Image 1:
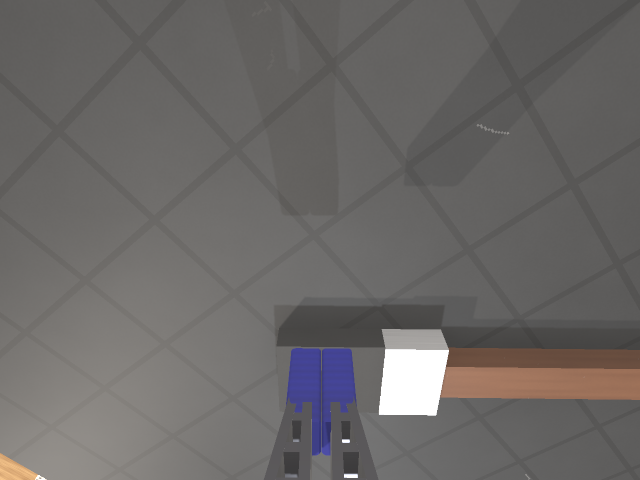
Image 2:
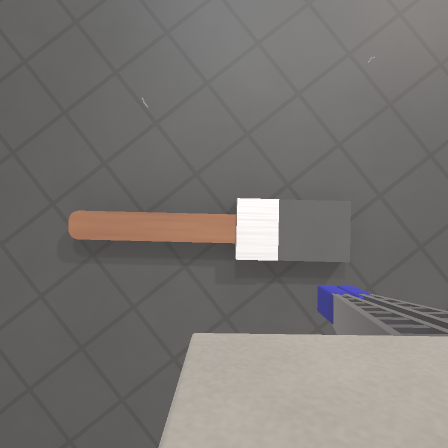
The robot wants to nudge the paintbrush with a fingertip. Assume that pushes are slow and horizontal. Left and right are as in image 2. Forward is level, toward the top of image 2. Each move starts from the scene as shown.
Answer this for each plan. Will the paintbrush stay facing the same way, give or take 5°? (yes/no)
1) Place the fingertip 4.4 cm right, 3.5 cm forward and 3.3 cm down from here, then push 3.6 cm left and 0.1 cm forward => yes
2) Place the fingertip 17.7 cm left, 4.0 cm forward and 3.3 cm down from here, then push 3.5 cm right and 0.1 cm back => yes
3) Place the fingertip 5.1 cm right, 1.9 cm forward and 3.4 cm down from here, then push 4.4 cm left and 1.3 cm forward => yes
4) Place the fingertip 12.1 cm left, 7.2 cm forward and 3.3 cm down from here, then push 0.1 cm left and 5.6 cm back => no
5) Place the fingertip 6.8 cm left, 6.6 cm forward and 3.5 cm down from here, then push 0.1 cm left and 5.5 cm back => no
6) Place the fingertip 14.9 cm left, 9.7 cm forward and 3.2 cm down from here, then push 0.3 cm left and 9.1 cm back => no
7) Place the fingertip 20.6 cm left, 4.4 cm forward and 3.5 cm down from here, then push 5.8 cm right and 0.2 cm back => yes
